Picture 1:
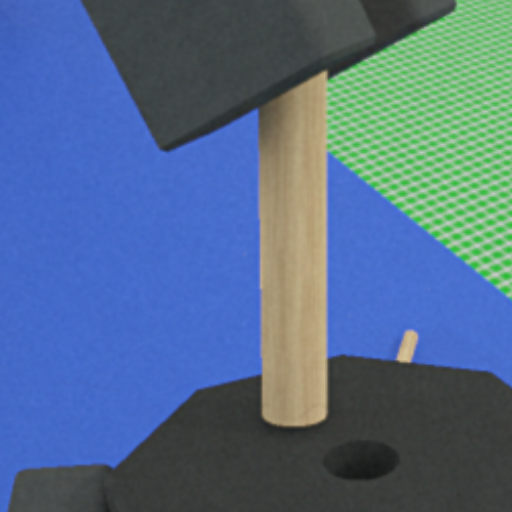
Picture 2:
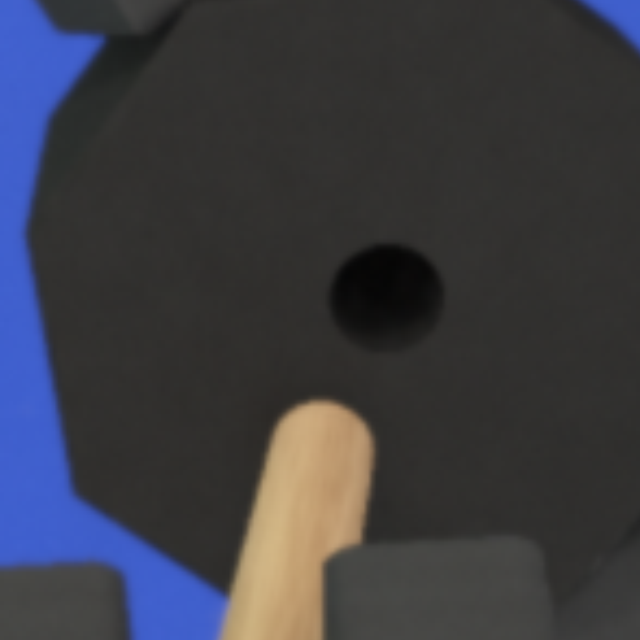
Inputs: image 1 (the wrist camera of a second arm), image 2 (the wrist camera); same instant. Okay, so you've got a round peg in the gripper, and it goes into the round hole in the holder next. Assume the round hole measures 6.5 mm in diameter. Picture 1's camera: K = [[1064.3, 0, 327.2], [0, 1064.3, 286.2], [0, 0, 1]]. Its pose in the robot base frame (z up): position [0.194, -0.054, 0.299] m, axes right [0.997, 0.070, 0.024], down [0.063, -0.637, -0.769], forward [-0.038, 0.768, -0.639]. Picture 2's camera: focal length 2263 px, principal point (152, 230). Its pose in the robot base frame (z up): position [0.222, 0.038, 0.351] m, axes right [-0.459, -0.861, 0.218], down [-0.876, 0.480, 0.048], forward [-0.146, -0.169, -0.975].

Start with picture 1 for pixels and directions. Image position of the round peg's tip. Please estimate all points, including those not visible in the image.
(294, 414)
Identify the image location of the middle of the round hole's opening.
(361, 459)
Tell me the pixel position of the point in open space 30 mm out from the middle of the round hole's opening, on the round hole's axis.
(341, 110)
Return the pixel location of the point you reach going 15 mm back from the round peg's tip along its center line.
(293, 253)
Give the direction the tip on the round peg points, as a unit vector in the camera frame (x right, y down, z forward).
[0.00, 0.97, 0.24]
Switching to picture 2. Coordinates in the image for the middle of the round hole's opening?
(386, 298)
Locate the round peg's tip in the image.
(322, 450)
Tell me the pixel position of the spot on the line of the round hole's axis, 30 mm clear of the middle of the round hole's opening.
(452, 512)
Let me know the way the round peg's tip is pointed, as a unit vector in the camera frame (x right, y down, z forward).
[0.15, -0.29, 0.94]
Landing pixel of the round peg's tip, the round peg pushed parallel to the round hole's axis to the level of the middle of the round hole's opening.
(321, 446)
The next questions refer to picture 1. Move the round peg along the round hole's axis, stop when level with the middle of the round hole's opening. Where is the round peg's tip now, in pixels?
(294, 420)
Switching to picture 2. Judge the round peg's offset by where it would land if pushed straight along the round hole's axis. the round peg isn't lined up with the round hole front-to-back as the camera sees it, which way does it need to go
forward, toward the camera
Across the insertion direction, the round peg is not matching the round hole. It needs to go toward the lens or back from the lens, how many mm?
Toward the lens, 7.8 mm.
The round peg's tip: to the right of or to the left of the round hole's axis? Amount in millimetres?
5.5 mm left
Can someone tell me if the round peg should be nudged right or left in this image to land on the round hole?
It should be nudged right.
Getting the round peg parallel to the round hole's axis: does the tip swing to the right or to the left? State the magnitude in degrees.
9° left
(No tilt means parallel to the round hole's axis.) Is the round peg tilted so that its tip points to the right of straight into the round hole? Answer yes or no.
yes
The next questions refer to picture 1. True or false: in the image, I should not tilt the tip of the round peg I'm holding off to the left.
True
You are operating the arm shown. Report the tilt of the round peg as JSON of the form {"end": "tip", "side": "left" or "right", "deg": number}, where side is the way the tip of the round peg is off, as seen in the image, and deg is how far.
{"end": "tip", "side": "left", "deg": 4}
